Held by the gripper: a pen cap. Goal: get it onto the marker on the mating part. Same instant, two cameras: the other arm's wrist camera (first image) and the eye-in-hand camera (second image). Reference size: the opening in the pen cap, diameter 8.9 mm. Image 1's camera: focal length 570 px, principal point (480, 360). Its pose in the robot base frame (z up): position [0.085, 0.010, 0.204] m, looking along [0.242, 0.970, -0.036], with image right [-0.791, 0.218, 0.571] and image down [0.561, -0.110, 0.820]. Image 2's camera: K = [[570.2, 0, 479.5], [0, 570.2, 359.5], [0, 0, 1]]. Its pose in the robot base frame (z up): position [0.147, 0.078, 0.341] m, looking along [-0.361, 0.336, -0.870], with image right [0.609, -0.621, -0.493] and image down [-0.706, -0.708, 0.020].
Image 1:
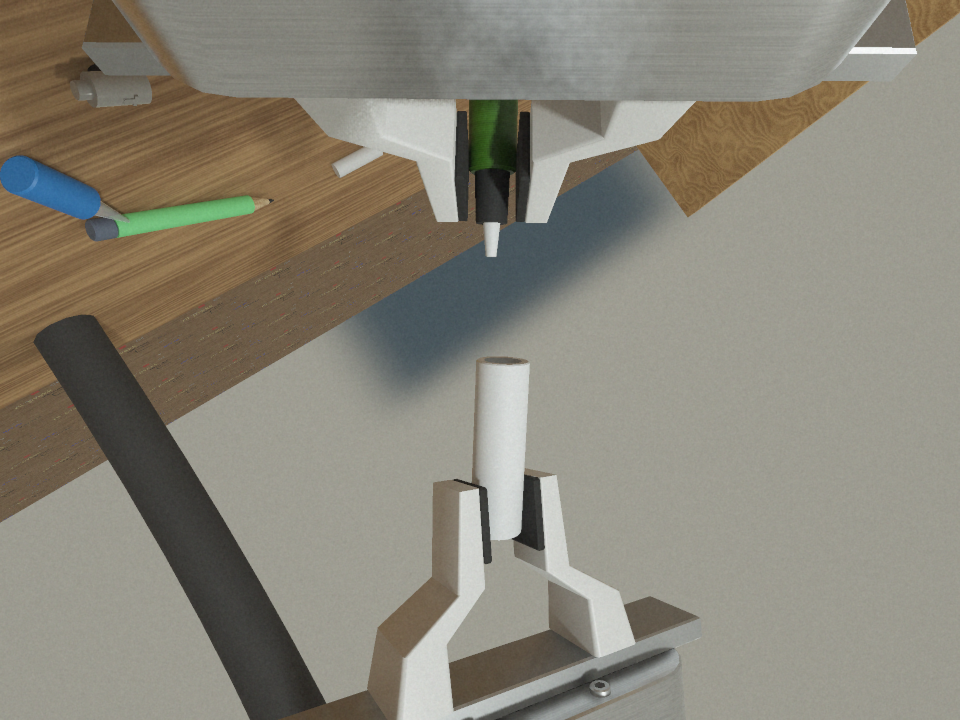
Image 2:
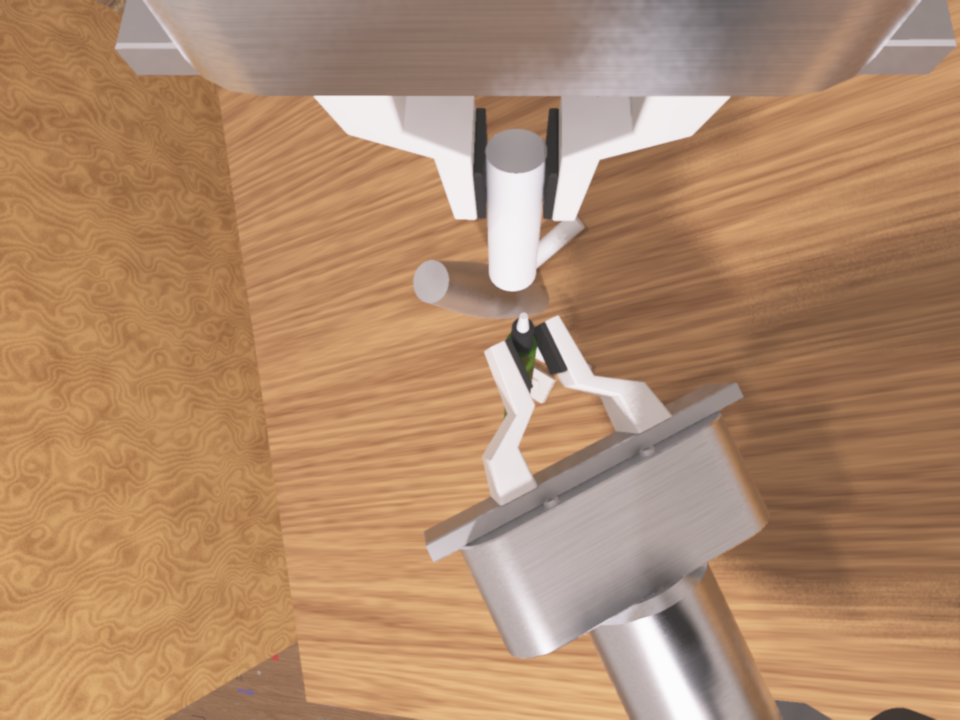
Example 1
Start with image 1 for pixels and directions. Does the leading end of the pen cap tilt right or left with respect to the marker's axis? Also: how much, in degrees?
1° right
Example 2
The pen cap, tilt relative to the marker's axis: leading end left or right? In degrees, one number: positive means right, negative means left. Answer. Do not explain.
1
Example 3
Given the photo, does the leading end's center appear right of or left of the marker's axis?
Right
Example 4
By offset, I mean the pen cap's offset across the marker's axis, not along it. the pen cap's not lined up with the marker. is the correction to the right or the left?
to the left
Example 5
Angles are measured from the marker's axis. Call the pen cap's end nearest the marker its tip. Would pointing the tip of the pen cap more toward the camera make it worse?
Yes
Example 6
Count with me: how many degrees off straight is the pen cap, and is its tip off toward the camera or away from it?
3 degrees, toward the camera.
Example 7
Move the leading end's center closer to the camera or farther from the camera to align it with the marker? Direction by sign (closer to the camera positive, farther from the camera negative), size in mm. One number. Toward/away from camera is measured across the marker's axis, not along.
2.4
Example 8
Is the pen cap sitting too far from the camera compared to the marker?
Yes
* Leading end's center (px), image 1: (502, 360)
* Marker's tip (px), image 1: (491, 256)
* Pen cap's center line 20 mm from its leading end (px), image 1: (499, 442)
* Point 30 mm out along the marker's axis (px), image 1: (488, 388)
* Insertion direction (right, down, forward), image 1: [0.01, -0.99, -0.12]
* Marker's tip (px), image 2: (523, 316)
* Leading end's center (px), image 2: (512, 271)
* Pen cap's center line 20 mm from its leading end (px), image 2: (514, 222)
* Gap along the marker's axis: 23.7 mm
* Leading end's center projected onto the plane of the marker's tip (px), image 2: (510, 314)
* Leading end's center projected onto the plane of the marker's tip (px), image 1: (504, 257)
